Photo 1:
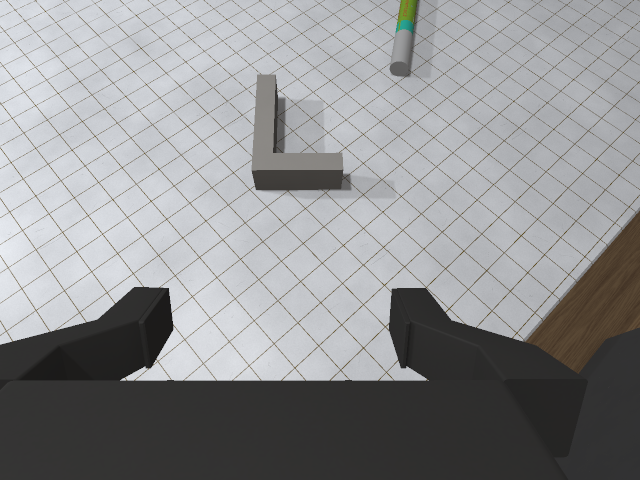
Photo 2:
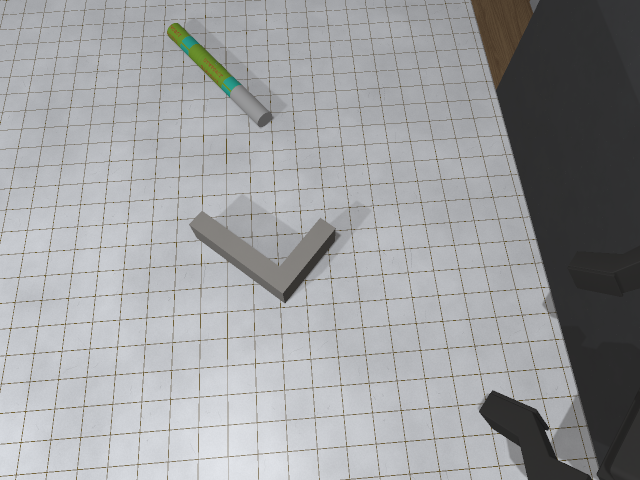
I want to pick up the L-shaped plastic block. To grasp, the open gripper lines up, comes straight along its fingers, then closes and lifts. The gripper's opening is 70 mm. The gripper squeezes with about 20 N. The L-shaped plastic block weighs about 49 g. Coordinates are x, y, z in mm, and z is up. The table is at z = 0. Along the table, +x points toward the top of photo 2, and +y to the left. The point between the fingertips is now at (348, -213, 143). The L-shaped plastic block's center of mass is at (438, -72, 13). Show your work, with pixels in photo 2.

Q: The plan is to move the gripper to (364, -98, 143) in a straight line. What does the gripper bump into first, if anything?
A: Path of the gripper's tip: (537, 335) to (287, 301)
Height above the table: 143 mm to 143 mm
Nothing is in the way.
Answer: Nothing
